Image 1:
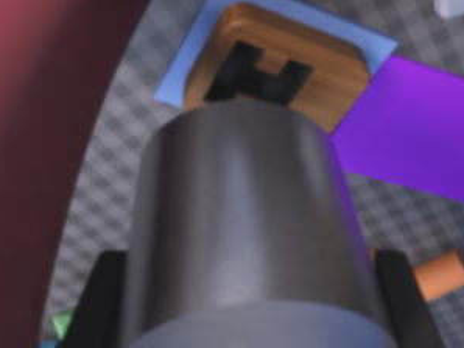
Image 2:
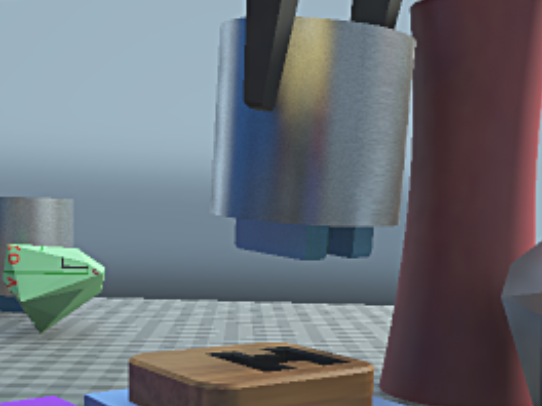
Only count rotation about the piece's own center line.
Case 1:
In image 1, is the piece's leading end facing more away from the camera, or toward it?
away

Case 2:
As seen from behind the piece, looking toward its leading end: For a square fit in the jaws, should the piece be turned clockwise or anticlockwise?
anticlockwise

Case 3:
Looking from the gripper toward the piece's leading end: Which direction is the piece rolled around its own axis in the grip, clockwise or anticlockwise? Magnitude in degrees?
19.0° clockwise

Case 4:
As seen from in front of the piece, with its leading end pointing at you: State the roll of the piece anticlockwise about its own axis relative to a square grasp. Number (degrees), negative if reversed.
19.0
